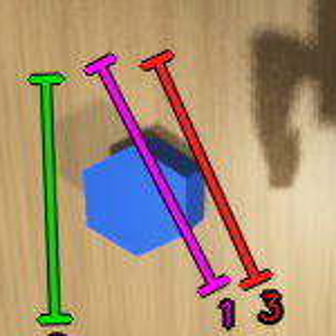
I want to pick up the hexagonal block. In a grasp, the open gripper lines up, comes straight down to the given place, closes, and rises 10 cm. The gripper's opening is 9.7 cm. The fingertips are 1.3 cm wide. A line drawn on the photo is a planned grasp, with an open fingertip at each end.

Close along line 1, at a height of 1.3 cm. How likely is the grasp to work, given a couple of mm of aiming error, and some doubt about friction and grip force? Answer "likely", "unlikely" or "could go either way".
likely
